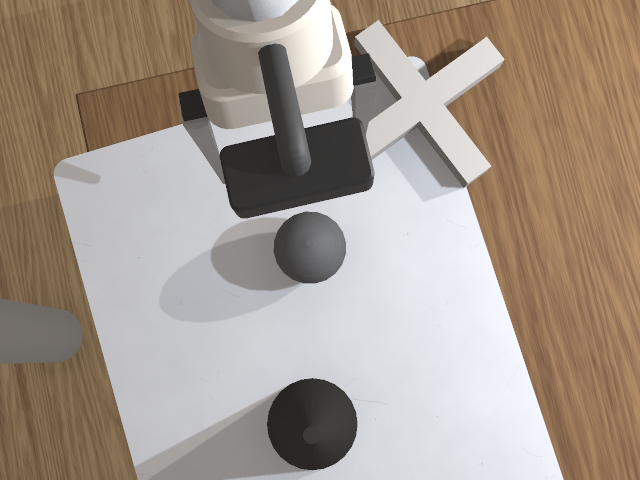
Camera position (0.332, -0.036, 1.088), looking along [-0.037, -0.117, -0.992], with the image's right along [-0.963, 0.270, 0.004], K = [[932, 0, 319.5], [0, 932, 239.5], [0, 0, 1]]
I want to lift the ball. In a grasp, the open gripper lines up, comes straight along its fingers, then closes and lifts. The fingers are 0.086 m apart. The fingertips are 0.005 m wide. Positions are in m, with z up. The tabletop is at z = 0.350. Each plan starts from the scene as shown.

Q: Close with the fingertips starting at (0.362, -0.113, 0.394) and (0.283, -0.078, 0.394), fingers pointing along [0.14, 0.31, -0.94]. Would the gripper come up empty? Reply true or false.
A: true

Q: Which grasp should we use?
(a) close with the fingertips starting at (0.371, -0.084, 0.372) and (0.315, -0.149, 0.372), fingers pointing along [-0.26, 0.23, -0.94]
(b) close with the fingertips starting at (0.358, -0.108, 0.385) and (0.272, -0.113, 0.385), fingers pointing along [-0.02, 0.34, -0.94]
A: (b)

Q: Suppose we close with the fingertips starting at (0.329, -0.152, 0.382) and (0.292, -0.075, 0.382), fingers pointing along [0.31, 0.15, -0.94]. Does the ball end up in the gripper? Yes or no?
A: Yes

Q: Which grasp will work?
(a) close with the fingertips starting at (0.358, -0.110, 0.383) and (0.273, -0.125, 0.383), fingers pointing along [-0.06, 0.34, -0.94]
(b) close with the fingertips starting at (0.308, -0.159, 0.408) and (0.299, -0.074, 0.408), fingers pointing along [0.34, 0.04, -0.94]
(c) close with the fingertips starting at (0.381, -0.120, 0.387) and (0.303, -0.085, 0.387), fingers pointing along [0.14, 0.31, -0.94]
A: (a)

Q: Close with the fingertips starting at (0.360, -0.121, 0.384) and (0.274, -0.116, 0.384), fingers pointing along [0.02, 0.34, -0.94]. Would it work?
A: Yes.

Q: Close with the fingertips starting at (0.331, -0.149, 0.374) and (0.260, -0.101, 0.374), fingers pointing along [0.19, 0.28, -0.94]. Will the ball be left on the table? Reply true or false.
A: true

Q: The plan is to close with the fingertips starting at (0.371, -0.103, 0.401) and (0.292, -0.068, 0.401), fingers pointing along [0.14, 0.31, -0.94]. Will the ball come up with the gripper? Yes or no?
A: No
